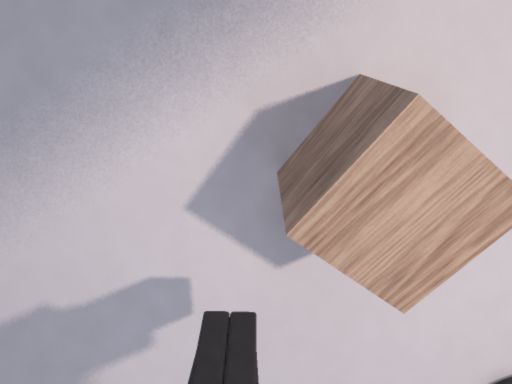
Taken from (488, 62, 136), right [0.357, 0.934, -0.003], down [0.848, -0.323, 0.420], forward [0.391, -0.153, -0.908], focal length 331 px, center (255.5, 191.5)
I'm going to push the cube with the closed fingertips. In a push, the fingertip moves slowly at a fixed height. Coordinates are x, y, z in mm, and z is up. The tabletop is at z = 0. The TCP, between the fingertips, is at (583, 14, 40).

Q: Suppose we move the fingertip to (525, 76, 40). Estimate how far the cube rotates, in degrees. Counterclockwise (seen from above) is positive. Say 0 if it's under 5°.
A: -52
